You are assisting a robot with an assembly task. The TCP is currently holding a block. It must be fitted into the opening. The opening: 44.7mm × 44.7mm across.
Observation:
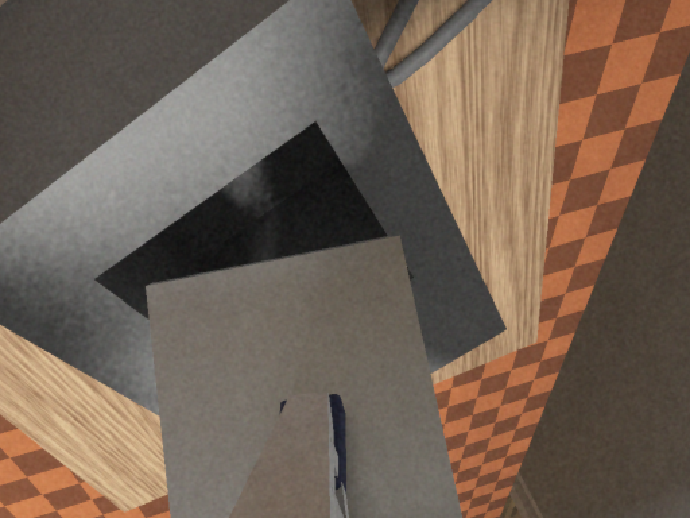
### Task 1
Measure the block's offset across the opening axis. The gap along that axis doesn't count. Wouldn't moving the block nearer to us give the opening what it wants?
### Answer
Yes
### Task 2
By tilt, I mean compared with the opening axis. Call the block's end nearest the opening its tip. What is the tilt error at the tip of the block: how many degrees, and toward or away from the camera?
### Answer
10° toward the camera
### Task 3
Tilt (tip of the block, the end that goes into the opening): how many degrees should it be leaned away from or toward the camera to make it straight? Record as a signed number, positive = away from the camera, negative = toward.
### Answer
10°
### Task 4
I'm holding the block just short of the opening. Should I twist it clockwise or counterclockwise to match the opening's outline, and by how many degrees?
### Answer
Counterclockwise, 19 degrees.
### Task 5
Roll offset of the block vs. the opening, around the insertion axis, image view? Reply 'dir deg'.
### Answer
cw 19
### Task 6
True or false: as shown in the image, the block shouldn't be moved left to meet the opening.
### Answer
False
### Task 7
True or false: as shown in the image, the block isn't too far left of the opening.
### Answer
True
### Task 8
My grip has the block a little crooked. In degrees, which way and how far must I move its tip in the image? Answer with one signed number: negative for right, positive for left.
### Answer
11°
